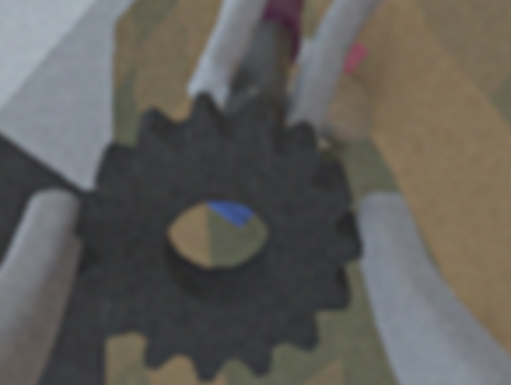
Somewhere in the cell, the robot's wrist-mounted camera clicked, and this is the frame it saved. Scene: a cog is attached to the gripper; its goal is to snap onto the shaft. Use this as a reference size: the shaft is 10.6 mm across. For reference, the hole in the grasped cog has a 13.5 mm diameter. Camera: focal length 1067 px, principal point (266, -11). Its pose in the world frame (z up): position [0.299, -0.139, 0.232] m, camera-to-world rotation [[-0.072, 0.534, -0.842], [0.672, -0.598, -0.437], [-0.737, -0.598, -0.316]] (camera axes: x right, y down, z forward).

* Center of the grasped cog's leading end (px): (218, 219)
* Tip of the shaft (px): (252, 125)
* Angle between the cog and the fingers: 0.0°
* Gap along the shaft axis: 27.3 mm
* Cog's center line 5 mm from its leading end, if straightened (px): (215, 236)
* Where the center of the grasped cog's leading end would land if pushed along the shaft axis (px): (233, 145)
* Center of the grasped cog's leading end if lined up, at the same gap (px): (240, 196)
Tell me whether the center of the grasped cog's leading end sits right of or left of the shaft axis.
Left
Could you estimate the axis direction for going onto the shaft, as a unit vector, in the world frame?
[-0.94, -0.27, -0.21]
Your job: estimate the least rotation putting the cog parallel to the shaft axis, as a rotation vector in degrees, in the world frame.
[2, -3, -3]
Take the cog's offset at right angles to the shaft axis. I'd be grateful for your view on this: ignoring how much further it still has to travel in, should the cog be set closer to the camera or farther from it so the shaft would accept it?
closer
